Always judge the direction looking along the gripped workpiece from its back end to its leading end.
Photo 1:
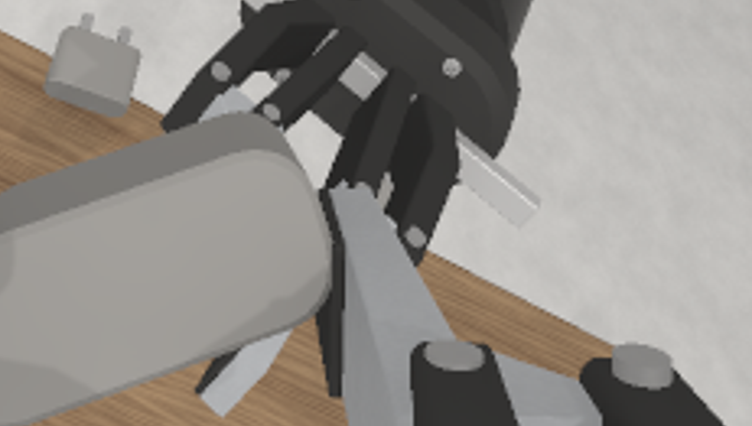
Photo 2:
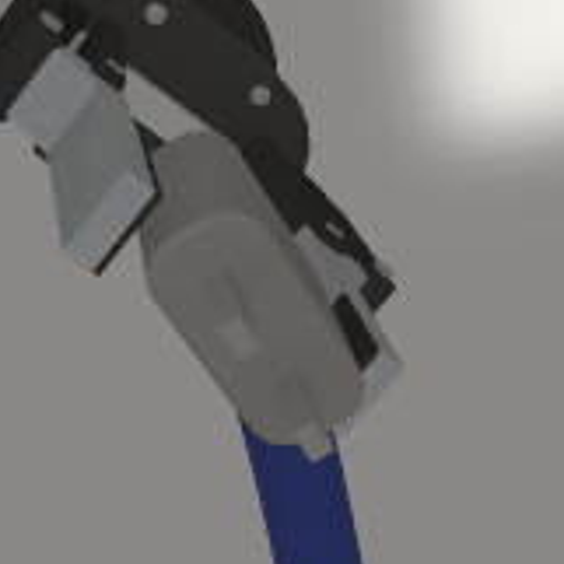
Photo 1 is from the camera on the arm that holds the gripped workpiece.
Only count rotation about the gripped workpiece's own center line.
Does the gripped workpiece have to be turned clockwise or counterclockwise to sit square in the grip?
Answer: Clockwise
